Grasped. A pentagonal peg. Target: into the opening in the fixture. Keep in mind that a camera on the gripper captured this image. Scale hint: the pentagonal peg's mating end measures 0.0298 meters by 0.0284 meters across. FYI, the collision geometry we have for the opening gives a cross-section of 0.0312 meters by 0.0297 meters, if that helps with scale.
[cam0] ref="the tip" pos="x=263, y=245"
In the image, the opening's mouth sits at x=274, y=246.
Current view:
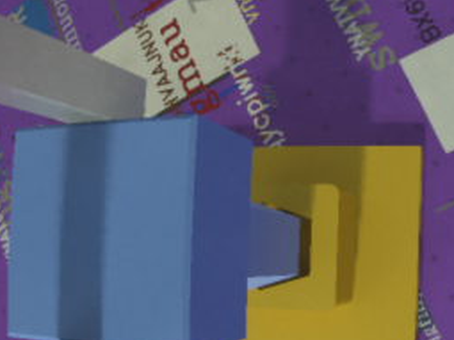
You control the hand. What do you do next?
It's lined up and straight, so guide it straight in.
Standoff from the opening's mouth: 9.9 mm
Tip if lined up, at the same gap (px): x=264, y=245
